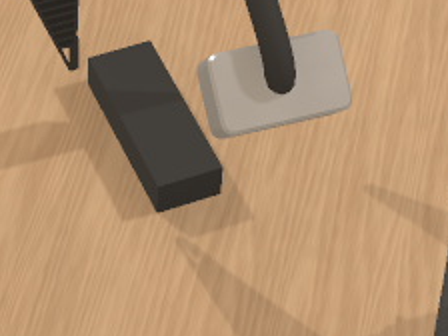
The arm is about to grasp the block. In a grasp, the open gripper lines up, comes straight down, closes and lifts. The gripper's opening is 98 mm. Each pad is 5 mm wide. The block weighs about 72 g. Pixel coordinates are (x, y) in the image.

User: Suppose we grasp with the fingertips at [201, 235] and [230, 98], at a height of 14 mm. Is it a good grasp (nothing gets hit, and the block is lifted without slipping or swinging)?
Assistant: No
